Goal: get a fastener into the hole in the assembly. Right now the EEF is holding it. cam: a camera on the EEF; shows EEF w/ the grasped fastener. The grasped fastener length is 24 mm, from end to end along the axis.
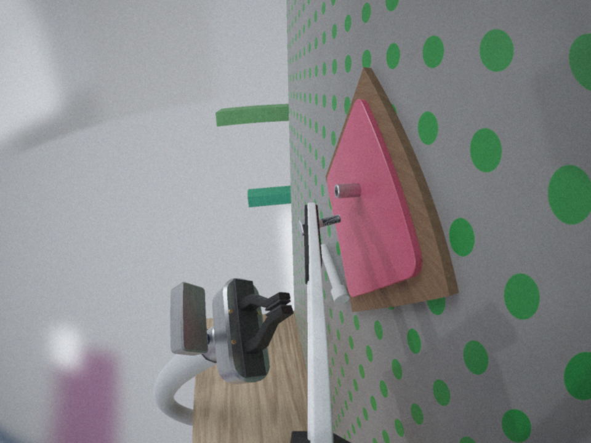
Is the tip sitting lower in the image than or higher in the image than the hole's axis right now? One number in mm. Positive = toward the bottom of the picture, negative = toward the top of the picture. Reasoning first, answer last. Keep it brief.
Tip at (339, 218), hole at (336, 191)
Gap along the axis ≈ 1.4 mm
Pushed straight in, it lands at (341, 218)
Its miss has a component of 27.2 px toward the bottom of the picture
Scale that way ≈ 1.71 px/mm
Offset = 27.2 / 1.71 = 15.9 mm
Answer: 15.9

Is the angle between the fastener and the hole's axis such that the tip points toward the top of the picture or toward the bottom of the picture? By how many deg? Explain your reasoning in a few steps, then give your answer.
Tip at (339, 218)
20 mm back along its center line: (306, 226)
If it were straight, that would be at (305, 221)
The difference has a component of 4.7 px toward the bottom of the picture
At about 1.8 px/mm, that's 4.7 / 1.8 = 2.6 mm
Its tail end leans asin(2.6 / 20) = 7° that way, so its tip points toward the top of the picture
Answer: 7° up

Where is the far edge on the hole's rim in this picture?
(334, 191)

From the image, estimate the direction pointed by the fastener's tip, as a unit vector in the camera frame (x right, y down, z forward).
[0.95, -0.23, 0.21]

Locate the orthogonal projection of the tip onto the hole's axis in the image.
(334, 191)
